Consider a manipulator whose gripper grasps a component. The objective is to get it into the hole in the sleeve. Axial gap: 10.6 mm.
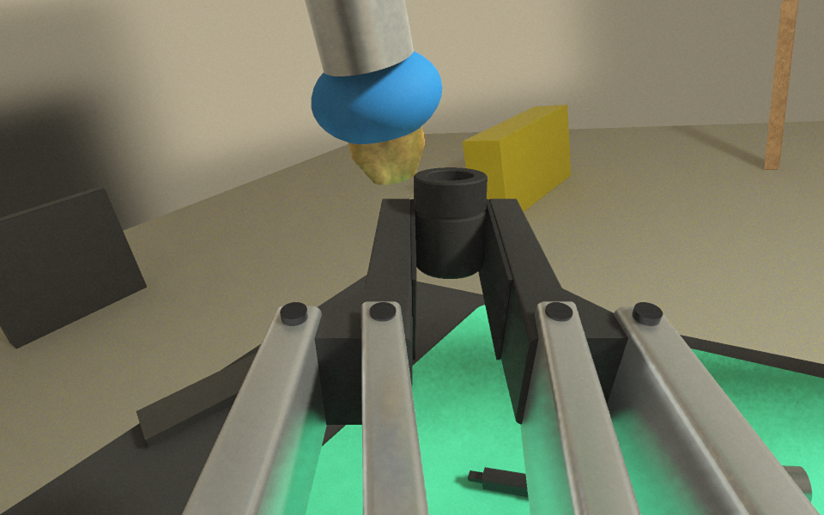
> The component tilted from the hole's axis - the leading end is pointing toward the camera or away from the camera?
Away
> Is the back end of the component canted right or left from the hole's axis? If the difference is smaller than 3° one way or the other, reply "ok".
Left
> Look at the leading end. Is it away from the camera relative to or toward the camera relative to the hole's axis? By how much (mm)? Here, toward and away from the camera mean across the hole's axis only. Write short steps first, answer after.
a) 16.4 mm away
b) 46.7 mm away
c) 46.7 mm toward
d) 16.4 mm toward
Leading end at (394, 175), hole at (450, 174)
Gap along the axis ≈ 10.6 mm
Pushed straight in, it lands at (395, 242)
Its miss has a component of 64.5 px toward the camera
Scale that way ≈ 1.38 px/mm
Offset = 64.5 / 1.38 = 46.7 mm
=> c
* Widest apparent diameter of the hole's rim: 46 px
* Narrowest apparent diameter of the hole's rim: 10 px
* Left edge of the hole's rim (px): (427, 175)
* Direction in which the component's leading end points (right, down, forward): [0.19, 0.85, 0.48]
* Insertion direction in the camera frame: [0.02, 0.93, 0.37]
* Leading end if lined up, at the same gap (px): (451, 129)
